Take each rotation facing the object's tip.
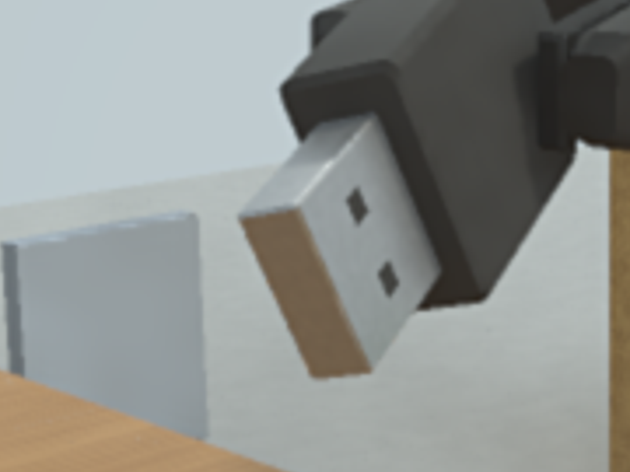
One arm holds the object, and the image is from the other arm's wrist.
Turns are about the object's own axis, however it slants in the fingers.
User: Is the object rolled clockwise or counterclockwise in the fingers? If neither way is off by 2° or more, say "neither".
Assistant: Counterclockwise
